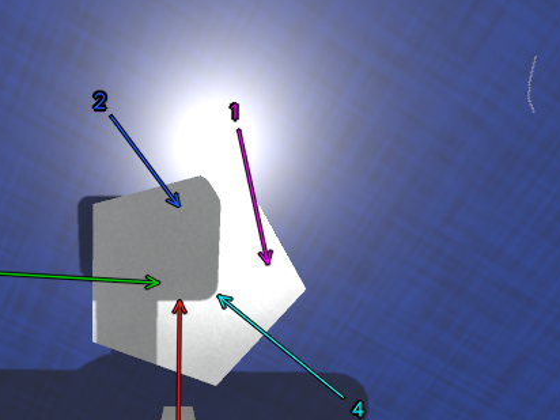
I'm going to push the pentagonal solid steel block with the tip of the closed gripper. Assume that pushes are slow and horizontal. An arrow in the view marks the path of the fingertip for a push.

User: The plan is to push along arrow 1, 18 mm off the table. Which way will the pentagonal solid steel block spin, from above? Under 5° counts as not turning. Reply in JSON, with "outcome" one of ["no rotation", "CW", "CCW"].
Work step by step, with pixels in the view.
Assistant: The push goes from (238, 130) to (267, 263).
In the view, it goes mostly down.
The center of mass is at (187, 267).
The push's line passes right of the center of mass.
Pushing down, right of the center of mass, turns it clockwise.
Answer: {"outcome": "CW"}
